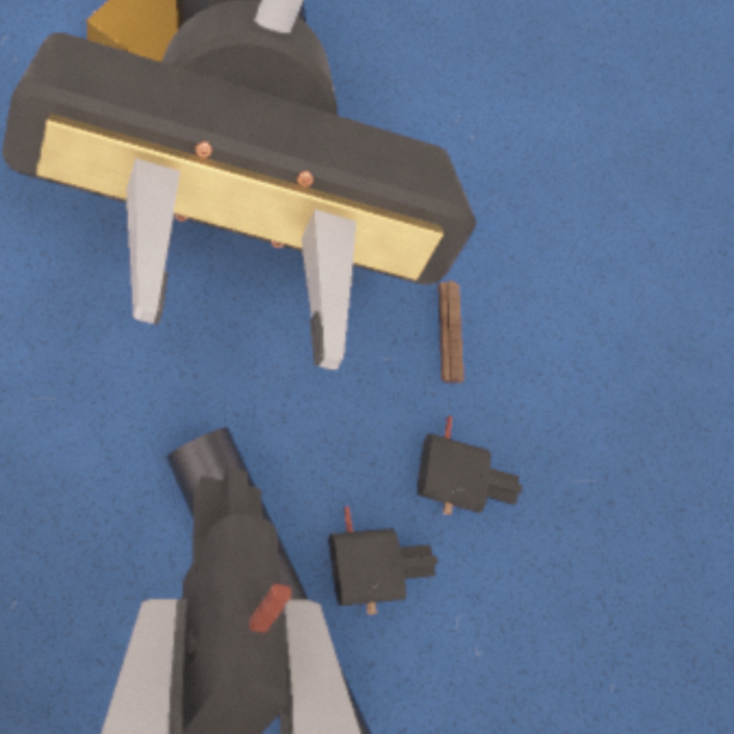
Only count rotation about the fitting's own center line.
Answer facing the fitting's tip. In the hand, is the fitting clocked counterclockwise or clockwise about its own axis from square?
Counterclockwise
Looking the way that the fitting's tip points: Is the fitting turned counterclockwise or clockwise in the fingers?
Clockwise
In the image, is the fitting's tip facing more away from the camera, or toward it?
Away
